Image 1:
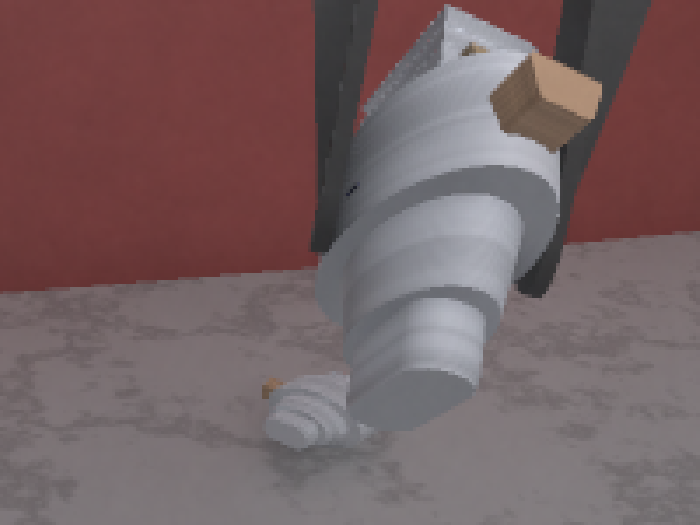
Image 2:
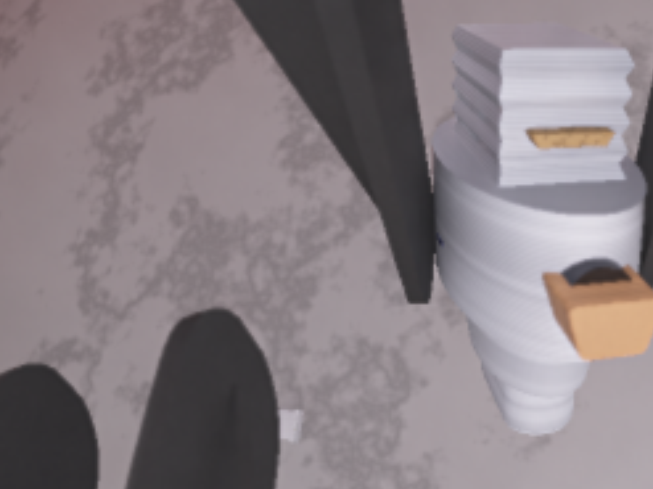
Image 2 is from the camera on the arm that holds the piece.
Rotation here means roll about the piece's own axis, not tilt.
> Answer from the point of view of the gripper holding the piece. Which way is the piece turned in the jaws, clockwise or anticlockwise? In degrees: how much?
Anticlockwise, 17 degrees

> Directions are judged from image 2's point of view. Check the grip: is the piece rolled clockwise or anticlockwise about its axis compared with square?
Anticlockwise

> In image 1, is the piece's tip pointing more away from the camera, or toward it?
Toward

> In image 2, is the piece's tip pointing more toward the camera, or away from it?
Away

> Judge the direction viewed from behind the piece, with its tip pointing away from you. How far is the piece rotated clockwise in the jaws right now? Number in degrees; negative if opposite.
-17
